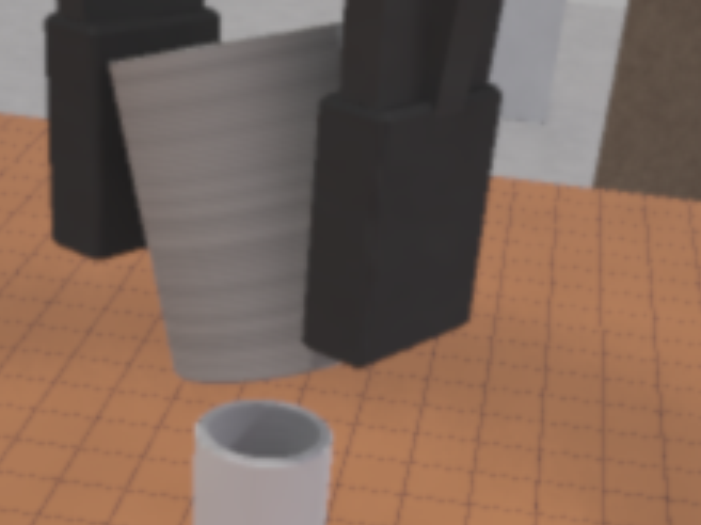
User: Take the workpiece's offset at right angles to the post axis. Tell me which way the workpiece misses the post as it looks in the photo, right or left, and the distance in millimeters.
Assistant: Right, 1.1 millimeters
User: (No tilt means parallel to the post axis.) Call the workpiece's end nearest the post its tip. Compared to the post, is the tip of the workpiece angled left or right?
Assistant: Right.
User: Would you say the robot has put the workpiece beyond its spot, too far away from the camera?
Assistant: No
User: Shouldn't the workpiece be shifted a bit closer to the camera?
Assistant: No
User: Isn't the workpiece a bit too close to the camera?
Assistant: Yes
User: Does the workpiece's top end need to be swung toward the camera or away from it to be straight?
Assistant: The top end needs to be swung toward the camera.
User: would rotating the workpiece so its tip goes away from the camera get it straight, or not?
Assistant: yes
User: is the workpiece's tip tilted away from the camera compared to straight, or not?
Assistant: no
